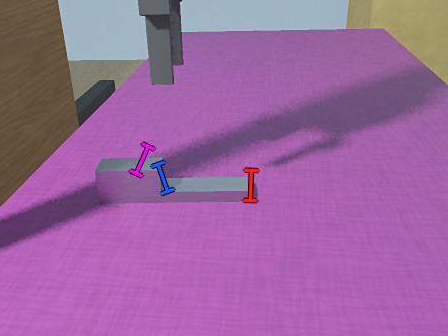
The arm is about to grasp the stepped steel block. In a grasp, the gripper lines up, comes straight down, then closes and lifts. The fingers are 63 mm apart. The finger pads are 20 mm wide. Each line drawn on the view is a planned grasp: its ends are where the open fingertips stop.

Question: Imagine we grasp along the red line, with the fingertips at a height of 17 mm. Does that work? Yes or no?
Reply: No
